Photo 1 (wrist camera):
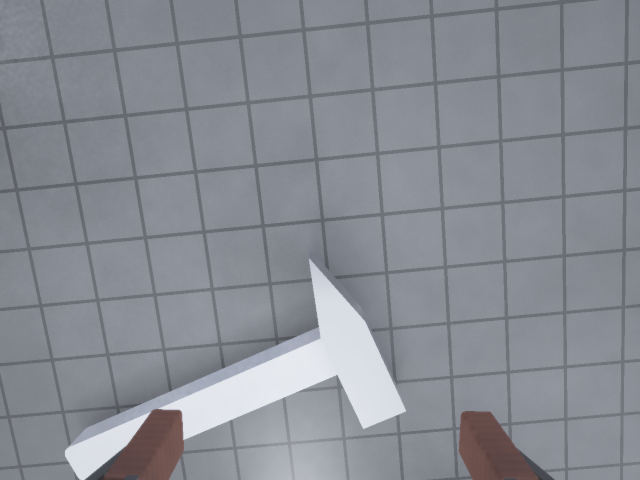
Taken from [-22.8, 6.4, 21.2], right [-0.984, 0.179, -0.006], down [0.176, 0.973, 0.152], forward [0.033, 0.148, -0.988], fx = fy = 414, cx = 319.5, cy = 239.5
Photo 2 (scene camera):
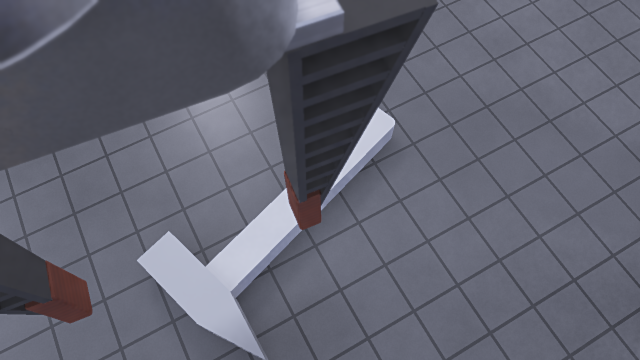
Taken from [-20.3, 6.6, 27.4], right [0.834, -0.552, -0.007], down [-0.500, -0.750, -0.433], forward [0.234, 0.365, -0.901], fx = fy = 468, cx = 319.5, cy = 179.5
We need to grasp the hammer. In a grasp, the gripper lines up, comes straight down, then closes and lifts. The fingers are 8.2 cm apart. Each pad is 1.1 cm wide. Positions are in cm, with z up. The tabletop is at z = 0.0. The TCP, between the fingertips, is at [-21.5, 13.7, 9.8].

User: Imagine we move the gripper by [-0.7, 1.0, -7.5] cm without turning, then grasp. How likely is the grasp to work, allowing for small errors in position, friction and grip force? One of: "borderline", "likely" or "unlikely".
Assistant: borderline

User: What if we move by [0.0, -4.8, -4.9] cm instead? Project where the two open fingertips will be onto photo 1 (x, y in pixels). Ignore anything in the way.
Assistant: [197, 246] and [403, 247]

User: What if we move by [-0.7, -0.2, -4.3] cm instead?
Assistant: [235, 358] and [441, 359]

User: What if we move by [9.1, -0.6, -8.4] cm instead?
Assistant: [60, 348] and [223, 349]

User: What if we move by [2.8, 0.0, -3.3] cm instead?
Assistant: [141, 389] and [357, 390]

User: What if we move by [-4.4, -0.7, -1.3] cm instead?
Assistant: [325, 365] and [580, 366]
